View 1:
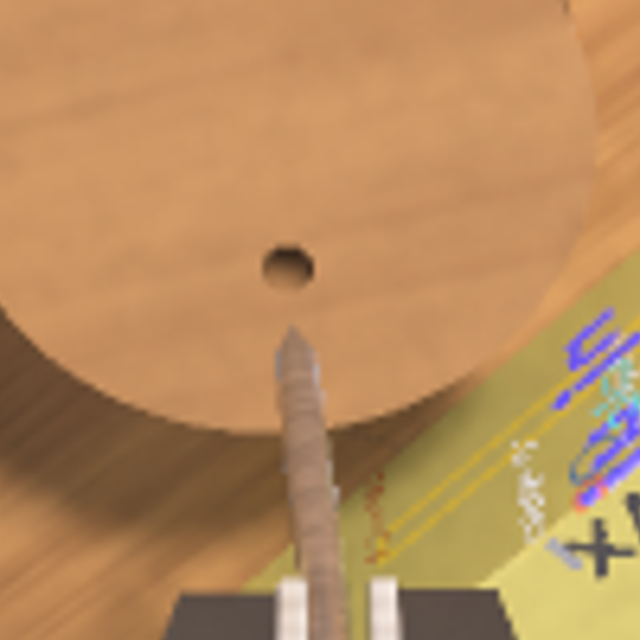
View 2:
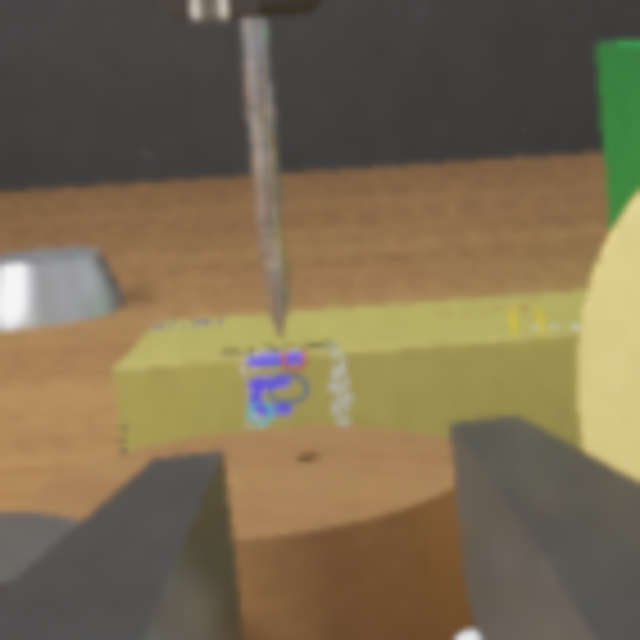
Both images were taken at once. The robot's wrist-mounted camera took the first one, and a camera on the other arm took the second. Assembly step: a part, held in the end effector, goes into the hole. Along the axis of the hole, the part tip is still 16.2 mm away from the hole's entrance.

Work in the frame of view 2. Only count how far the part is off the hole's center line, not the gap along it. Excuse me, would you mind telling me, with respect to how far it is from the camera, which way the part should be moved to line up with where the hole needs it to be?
Farther from the camera
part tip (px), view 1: [292, 326]
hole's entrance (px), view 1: [287, 269]
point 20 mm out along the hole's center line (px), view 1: [290, 389]
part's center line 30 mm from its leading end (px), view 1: [318, 553]
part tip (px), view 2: [280, 338]
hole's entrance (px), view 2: [313, 457]
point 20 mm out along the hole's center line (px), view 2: [300, 304]
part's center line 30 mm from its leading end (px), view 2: [260, 104]
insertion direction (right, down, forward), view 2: [0.07, 0.99, 0.08]
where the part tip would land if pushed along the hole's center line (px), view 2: [290, 463]
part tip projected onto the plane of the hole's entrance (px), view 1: [289, 232]
